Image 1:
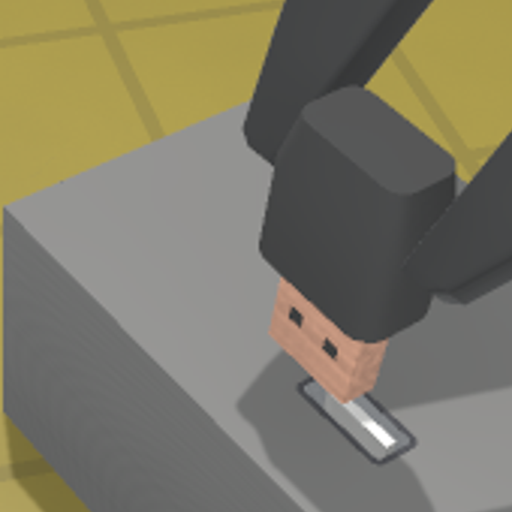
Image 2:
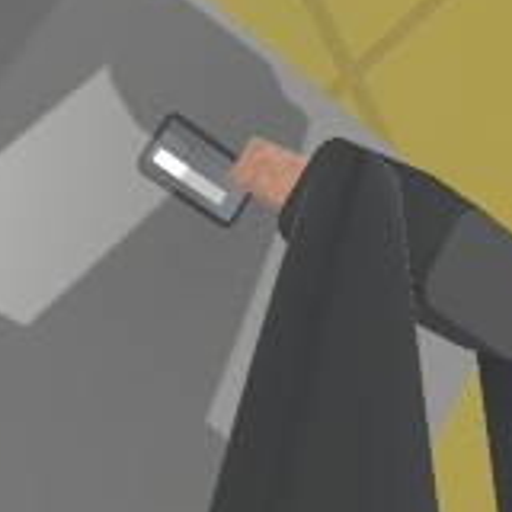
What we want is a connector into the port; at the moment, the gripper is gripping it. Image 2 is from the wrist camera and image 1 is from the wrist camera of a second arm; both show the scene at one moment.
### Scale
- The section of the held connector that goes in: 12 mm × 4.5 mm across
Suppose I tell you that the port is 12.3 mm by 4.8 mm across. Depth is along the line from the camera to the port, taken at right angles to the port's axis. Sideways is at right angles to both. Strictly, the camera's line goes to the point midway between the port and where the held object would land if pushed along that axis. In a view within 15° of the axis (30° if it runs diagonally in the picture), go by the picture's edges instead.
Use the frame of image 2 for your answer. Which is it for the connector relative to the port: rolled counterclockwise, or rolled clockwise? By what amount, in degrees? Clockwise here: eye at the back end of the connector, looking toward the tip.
Counterclockwise, 1°

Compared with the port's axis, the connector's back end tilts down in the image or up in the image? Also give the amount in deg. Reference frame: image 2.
0°

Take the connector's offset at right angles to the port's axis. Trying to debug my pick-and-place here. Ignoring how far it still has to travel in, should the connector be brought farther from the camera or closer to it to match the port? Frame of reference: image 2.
Closer

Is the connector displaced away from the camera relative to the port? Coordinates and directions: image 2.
Yes

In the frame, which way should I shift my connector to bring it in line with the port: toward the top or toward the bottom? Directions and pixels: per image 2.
bottom

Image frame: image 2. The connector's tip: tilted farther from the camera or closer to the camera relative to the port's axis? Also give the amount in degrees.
Farther, 2°

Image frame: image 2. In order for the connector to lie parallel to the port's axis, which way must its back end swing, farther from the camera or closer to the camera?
Farther
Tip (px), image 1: (320, 361)
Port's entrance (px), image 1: (356, 414)
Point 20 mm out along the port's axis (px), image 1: (390, 278)
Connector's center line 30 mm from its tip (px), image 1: (377, 140)
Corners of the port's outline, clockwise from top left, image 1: (301, 388), (335, 370), (412, 441), (378, 461)
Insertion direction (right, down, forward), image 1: [-0.01, 0.66, 0.75]
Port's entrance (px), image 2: (200, 171)
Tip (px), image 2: (281, 184)
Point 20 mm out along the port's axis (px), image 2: (328, 236)
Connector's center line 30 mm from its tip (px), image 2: (494, 284)
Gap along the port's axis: 6.2 mm
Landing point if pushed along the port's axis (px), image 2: (244, 166)
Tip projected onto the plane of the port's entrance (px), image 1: (311, 400)
